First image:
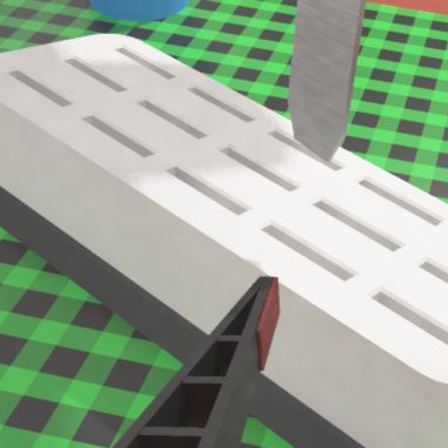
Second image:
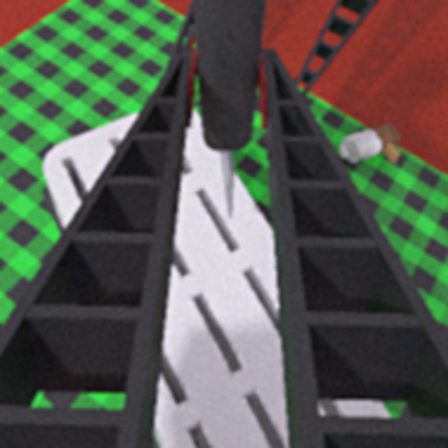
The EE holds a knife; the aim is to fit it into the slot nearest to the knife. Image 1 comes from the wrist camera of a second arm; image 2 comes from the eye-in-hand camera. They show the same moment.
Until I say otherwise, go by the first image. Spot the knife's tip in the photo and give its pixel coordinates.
(311, 150)
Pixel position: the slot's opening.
(306, 249)
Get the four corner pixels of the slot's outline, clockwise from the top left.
(260, 226), (271, 221), (355, 272), (344, 279)
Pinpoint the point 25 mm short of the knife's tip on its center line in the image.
(325, 37)
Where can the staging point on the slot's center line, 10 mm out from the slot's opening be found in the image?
(311, 215)
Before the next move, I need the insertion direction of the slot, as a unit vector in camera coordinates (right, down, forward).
[-0.17, 0.76, 0.63]
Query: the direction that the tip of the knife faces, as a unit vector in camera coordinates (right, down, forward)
[-0.16, 0.85, 0.50]
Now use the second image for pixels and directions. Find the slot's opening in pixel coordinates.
(217, 218)
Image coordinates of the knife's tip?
(225, 189)
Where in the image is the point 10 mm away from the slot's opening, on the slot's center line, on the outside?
(218, 205)
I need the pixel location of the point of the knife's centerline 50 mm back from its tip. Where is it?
(226, 125)
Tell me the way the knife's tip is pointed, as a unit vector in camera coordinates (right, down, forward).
[0.01, 0.48, 0.88]
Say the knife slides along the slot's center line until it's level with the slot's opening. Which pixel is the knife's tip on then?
(221, 223)
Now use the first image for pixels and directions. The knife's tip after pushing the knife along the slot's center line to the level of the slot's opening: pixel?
(298, 244)
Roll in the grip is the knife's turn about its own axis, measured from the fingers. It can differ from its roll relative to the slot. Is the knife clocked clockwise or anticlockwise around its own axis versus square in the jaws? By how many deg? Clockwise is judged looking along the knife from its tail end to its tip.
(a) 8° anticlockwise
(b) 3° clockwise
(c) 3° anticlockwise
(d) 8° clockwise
a
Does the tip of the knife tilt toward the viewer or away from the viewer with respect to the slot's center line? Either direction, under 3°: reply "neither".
Toward
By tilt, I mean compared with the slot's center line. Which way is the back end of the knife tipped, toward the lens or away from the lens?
Away from the lens
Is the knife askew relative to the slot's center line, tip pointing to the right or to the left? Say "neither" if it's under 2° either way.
neither
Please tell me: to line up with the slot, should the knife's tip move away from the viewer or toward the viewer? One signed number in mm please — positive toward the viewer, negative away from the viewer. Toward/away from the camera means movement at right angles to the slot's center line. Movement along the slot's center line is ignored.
1.5
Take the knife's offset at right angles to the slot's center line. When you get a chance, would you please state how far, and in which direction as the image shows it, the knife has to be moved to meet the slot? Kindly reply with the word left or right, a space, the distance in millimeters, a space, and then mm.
right 2.3 mm
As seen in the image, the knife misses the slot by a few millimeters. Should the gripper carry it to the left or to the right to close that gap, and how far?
To the right, 2.3 mm
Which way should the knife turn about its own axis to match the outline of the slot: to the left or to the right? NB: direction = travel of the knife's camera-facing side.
Right
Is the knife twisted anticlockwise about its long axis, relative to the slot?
No
